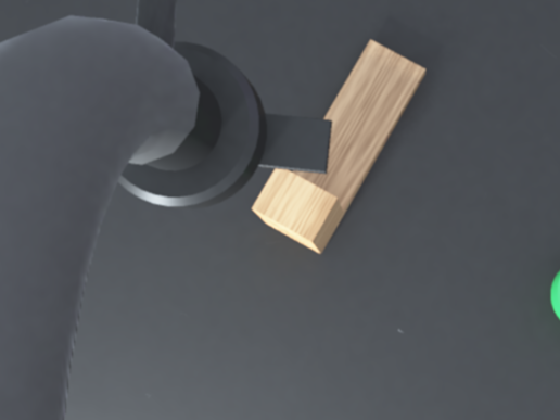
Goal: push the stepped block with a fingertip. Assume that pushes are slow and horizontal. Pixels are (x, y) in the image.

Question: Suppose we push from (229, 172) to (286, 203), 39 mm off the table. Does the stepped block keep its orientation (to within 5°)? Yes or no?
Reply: No
